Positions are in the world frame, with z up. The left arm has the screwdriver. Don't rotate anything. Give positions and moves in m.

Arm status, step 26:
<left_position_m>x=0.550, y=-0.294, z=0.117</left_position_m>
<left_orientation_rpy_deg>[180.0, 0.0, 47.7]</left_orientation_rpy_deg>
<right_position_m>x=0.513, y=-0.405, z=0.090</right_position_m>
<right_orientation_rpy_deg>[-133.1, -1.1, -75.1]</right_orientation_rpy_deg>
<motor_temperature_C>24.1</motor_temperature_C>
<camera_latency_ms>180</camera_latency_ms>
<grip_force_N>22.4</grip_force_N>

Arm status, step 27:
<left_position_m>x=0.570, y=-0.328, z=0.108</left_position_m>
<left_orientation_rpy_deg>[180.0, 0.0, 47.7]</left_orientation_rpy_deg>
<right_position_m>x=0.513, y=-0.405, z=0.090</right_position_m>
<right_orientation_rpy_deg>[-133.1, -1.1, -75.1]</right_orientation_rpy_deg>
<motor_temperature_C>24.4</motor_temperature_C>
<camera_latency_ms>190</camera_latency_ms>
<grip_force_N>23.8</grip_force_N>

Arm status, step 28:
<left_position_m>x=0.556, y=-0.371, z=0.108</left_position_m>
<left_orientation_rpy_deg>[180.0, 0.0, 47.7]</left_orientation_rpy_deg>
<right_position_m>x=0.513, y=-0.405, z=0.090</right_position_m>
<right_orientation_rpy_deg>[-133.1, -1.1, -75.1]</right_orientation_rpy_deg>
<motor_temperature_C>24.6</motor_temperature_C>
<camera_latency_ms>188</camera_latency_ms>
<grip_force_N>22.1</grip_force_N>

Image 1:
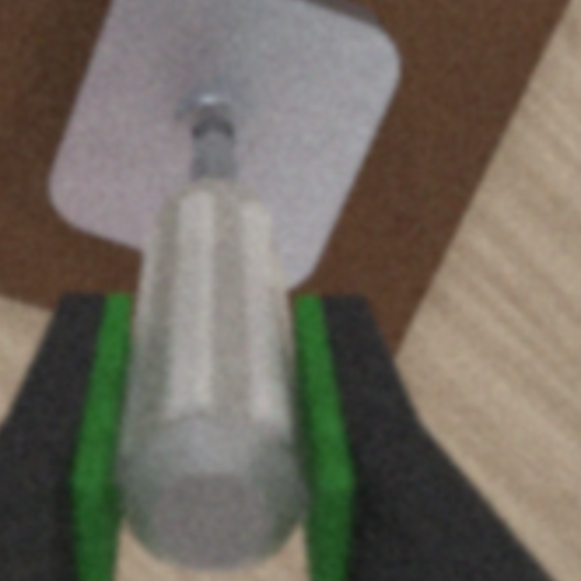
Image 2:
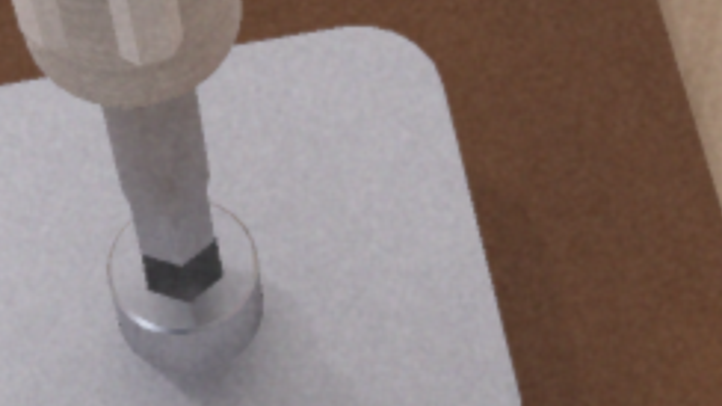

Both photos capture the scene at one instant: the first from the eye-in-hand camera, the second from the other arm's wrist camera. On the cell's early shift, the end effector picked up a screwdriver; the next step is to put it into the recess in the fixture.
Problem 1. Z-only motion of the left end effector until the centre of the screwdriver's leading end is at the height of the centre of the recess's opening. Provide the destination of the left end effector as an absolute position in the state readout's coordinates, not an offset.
x=0.556, y=-0.371, z=0.101
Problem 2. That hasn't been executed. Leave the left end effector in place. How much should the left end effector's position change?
x=0.000, y=0.000, z=0.000
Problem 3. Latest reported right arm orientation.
[-133.1, -1.1, -75.1]
